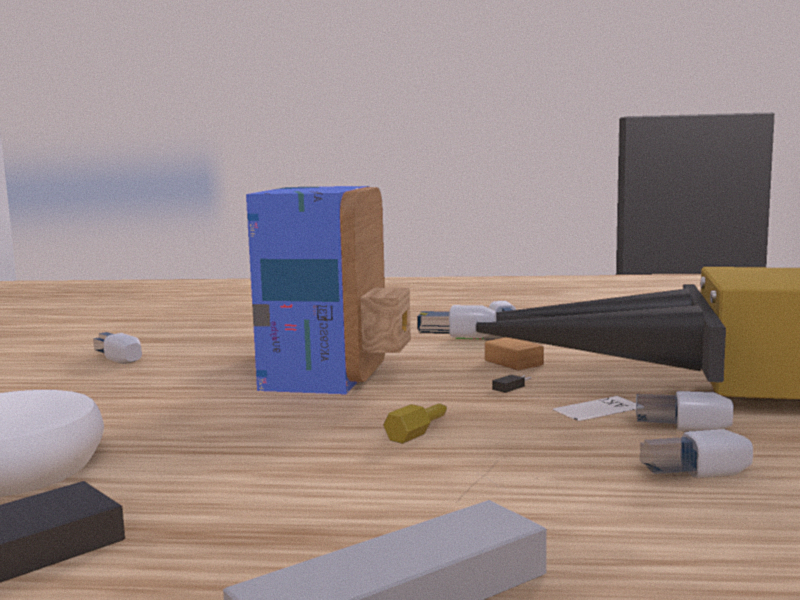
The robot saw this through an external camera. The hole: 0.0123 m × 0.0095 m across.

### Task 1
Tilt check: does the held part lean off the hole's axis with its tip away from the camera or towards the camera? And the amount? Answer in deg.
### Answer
0 degrees
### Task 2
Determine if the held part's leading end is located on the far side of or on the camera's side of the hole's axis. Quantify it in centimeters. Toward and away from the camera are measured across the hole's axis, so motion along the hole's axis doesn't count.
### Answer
Hard to tell from this view: probably between 0.7 cm to the camera's side and 0.4 cm to the far side. I'd look again from closer, or from another side.
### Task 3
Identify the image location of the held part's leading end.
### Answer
(419, 320)
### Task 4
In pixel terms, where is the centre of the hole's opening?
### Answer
(404, 319)
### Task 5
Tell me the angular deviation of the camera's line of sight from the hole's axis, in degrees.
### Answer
78
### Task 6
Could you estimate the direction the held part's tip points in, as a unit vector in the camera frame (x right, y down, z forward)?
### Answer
[-0.98, -0.01, 0.21]
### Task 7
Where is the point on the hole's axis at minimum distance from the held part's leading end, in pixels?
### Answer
(419, 320)
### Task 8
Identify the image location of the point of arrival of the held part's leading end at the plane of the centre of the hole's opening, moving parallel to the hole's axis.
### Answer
(404, 320)
